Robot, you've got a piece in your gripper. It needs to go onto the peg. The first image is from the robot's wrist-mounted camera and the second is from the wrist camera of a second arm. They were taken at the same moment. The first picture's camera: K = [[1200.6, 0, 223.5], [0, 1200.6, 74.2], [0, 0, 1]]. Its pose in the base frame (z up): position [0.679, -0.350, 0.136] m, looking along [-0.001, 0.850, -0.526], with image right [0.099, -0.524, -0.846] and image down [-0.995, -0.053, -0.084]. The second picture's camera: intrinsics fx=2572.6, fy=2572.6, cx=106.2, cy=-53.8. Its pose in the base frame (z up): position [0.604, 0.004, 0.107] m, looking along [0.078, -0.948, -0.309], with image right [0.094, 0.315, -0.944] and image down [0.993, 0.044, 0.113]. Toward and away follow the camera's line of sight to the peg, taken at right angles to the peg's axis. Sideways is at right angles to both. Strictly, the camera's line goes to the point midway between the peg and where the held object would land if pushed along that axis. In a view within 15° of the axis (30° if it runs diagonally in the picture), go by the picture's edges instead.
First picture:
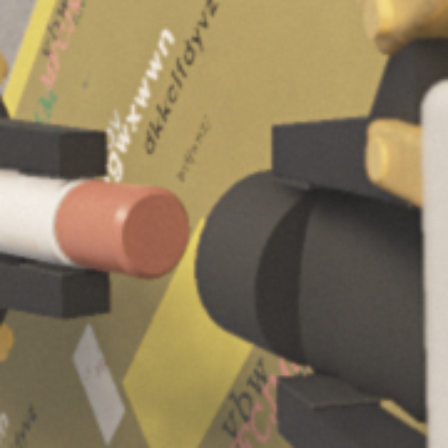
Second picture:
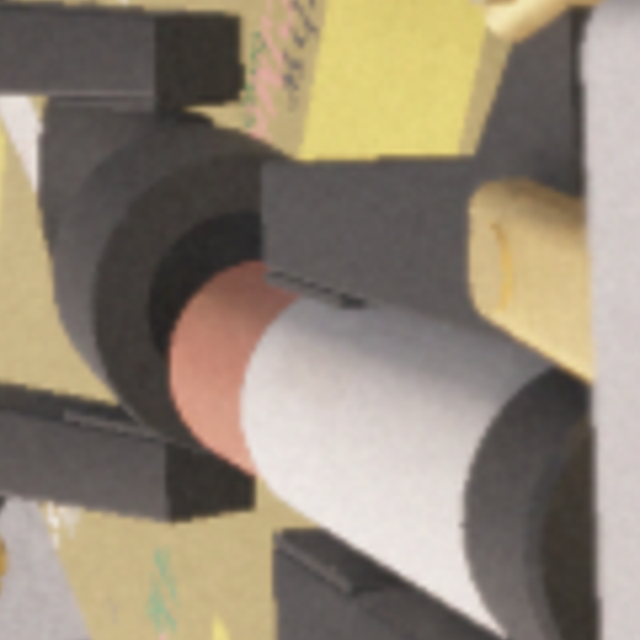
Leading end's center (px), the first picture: [263, 253]
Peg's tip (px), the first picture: [155, 233]
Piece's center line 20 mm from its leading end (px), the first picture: [351, 286]
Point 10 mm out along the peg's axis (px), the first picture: [190, 238]
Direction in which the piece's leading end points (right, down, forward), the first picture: [-0.59, -0.11, 0.80]
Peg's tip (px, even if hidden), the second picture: [264, 360]
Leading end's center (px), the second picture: [239, 304]
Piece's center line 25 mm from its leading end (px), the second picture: [163, 241]
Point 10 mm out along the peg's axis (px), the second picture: [227, 344]
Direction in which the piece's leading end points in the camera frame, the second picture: [0.24, 0.10, -0.97]
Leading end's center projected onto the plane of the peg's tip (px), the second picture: [323, 337]
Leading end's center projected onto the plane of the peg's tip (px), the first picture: [179, 240]
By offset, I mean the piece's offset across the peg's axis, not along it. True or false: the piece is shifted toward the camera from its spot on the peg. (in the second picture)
False
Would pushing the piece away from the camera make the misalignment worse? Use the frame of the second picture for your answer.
Yes
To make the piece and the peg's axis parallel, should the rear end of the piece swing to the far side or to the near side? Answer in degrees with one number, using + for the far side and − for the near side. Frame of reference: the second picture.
3
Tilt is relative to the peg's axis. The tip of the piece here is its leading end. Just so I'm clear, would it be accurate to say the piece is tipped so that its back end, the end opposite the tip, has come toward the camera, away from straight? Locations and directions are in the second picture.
Yes
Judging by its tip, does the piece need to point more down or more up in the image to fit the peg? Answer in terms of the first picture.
down
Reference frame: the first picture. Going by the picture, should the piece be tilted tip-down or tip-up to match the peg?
tip-down
